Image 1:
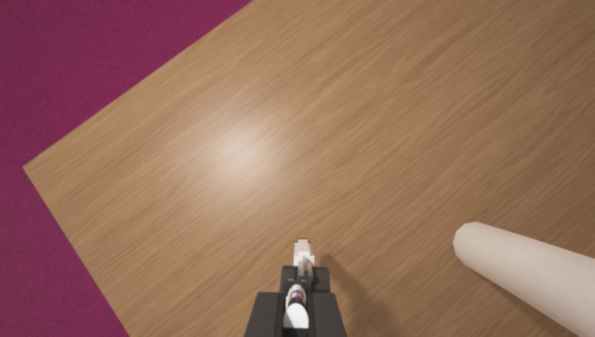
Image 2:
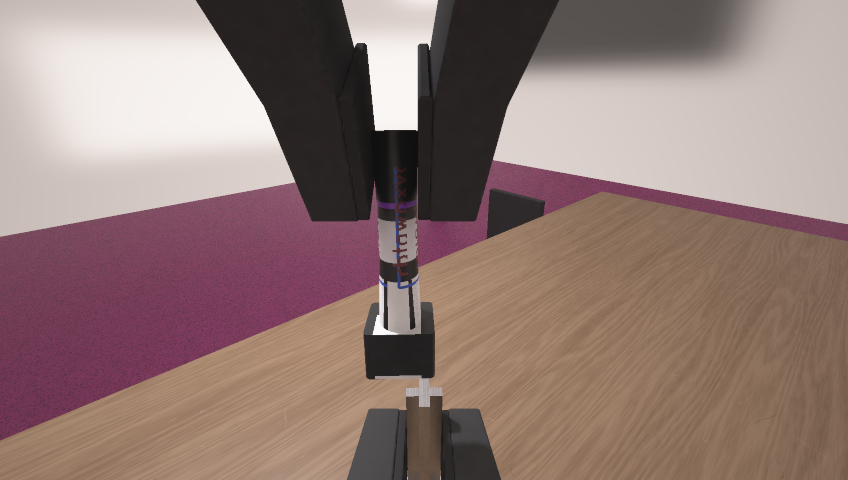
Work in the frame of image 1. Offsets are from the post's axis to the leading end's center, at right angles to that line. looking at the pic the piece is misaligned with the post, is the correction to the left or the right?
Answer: to the right
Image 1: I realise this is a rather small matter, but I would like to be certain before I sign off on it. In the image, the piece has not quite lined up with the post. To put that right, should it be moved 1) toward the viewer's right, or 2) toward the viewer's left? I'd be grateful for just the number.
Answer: 1
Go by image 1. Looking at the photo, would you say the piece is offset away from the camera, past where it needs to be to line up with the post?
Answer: Yes
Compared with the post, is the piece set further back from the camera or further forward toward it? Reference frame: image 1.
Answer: Further back
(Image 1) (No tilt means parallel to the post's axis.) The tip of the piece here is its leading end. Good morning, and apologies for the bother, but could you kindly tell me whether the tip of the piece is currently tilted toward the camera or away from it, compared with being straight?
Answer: Away
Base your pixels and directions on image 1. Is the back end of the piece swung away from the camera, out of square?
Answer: No
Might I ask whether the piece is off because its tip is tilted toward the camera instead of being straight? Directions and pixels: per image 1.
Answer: No
